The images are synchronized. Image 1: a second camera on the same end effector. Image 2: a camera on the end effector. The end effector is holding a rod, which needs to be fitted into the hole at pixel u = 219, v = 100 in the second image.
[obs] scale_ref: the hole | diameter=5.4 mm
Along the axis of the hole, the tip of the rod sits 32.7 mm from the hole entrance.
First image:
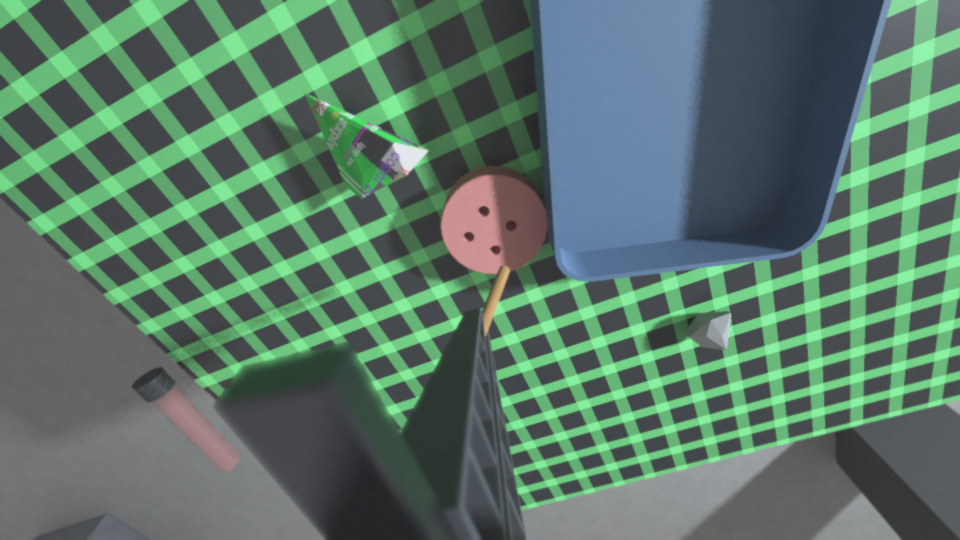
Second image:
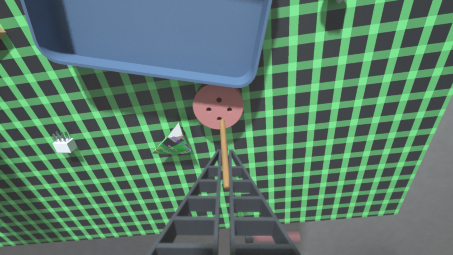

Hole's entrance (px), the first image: (511, 225)
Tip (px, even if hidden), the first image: (504, 269)
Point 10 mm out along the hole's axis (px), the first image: (512, 234)
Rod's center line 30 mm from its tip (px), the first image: (485, 319)
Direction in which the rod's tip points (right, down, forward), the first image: [0.28, -0.60, 0.75]
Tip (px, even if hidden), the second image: (222, 120)
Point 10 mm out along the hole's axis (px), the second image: (218, 104)
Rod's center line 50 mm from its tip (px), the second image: (226, 173)
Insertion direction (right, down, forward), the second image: [0.00, -0.49, 0.87]
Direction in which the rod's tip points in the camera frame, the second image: [-0.07, -0.73, 0.68]
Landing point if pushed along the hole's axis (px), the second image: (222, 105)
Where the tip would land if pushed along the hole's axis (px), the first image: (501, 235)
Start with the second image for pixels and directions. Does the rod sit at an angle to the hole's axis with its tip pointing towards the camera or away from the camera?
Towards
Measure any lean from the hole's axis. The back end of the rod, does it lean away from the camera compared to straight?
Yes
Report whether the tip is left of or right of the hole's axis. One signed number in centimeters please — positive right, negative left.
0.42
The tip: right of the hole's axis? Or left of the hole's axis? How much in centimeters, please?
Right, 0.42 cm
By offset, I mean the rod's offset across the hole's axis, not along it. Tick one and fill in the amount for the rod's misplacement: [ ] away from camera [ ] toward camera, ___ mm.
Away from camera, 5.6 mm
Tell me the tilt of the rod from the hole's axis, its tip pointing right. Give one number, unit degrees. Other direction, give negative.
-5
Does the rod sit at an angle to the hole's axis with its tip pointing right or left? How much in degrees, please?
Left, 5 deg
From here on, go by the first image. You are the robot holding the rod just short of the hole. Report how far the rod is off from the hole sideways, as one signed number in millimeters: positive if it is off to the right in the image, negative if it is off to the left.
-5.3 mm
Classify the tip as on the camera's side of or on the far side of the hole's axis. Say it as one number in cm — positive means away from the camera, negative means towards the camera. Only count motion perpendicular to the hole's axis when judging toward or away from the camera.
0.45
